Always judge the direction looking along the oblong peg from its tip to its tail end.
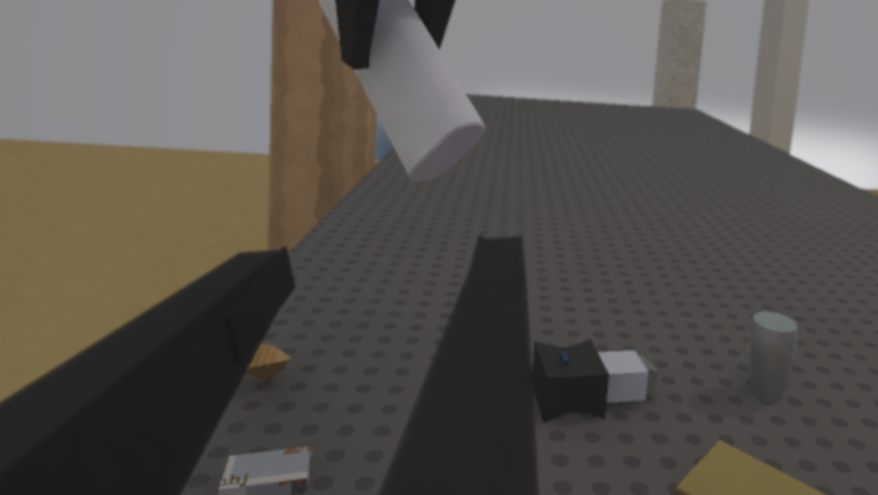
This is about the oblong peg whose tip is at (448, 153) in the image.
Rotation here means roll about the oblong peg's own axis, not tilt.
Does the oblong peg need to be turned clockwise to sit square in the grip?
no

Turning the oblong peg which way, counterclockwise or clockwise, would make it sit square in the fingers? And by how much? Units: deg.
19° counterclockwise
